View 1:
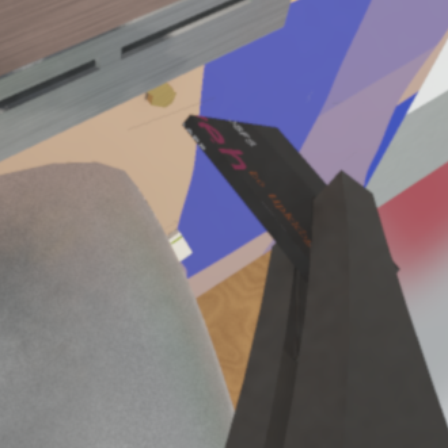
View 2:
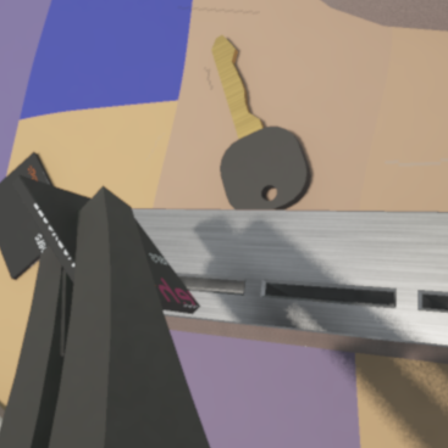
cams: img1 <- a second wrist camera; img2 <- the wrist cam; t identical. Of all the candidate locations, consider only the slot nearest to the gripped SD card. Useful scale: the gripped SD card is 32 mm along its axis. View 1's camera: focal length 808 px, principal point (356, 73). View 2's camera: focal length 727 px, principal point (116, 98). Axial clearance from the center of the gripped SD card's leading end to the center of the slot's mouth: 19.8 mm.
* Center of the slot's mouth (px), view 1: (189, 23)
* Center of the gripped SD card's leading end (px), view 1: (232, 125)
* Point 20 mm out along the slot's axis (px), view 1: (258, 112)
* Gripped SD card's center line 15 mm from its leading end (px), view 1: (290, 194)
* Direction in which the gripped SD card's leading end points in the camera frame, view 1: [-0.63, -0.66, 0.40]
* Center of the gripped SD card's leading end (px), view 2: (159, 259)
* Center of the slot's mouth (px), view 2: (189, 282)
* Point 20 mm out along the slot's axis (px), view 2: (137, 258)
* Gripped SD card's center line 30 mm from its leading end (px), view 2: (56, 234)
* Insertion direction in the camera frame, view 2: [0.55, 0.40, 0.73]
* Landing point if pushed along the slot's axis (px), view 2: (209, 283)
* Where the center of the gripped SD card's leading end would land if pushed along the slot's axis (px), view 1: (165, 34)
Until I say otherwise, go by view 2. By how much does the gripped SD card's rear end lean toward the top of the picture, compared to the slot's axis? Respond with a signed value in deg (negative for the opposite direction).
-6
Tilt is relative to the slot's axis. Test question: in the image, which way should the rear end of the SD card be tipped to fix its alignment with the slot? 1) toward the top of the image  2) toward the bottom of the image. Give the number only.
1
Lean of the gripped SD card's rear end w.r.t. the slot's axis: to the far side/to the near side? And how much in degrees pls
Near side, 2°
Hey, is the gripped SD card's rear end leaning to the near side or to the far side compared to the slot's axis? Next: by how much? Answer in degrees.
Near side, 2°
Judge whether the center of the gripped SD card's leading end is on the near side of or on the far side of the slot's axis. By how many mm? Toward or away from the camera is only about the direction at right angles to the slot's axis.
Near side, 4.4 mm
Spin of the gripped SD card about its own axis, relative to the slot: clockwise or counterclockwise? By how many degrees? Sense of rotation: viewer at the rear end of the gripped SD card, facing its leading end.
Clockwise, 44°
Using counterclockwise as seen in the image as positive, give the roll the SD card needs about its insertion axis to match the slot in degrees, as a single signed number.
44
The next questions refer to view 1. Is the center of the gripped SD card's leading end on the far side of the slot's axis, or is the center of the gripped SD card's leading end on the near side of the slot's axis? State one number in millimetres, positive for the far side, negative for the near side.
-1.7
